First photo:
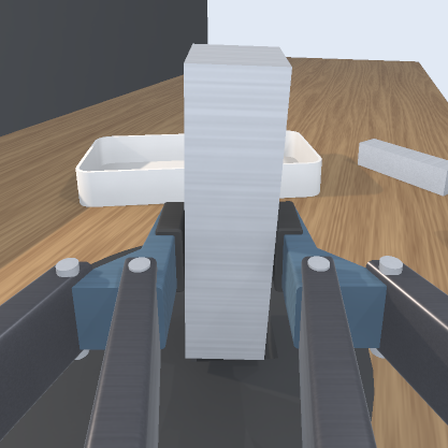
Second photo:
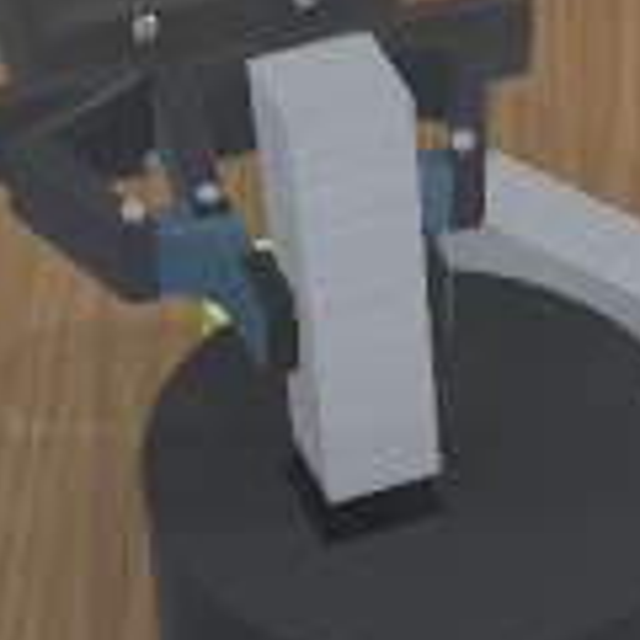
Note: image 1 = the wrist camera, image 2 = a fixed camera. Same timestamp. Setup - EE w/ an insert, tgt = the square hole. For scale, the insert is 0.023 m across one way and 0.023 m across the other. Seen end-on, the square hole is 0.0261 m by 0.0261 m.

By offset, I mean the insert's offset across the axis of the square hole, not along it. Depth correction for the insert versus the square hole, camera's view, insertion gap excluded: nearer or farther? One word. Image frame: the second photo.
nearer
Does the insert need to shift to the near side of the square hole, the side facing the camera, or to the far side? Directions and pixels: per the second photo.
near
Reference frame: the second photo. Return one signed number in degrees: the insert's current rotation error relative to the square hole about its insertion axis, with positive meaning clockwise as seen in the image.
2.4
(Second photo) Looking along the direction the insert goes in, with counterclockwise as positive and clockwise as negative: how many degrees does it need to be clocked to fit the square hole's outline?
2.4°
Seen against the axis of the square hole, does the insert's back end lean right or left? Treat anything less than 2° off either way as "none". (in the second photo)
Left
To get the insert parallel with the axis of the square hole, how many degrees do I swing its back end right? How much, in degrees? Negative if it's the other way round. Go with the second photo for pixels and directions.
4.0
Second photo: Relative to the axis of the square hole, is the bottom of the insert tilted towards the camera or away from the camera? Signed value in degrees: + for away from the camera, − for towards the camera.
-4.4
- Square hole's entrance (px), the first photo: (232, 327)
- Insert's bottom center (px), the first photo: (225, 326)
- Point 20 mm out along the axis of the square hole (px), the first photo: (232, 275)
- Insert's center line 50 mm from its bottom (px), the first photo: (231, 189)
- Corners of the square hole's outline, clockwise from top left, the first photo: (194, 301), (266, 298), (278, 358), (191, 361)
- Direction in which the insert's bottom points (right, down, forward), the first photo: [-0.04, 0.93, 0.37]
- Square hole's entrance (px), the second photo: (361, 485)
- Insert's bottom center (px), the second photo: (366, 453)
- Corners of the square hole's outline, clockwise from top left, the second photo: (277, 460), (397, 426), (447, 511), (325, 547)
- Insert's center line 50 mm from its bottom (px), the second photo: (345, 248)
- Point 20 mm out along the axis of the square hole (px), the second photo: (361, 413)
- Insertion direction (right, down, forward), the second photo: [-0.06, 0.63, 0.77]
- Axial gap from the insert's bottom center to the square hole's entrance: 4 mm
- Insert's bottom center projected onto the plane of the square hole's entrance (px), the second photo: (366, 468)
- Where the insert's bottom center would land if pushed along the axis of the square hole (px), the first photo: (225, 337)
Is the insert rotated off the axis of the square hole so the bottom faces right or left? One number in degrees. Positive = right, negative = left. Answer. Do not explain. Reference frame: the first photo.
-2.3
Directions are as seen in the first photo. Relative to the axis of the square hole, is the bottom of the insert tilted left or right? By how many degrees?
Left, 2.3°
